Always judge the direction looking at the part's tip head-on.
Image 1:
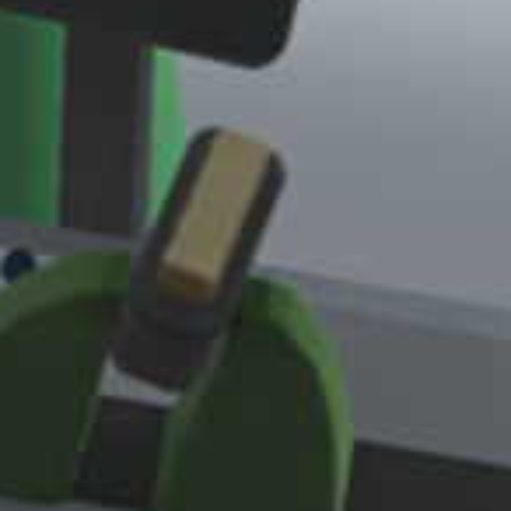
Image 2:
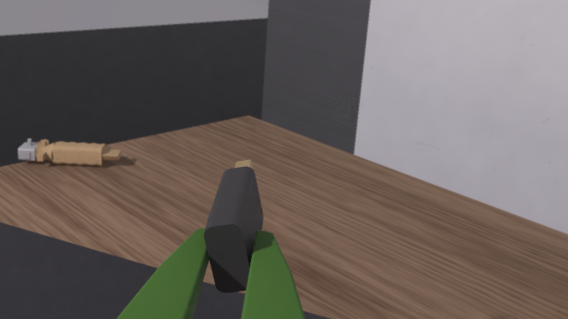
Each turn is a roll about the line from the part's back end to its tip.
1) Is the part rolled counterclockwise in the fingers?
No
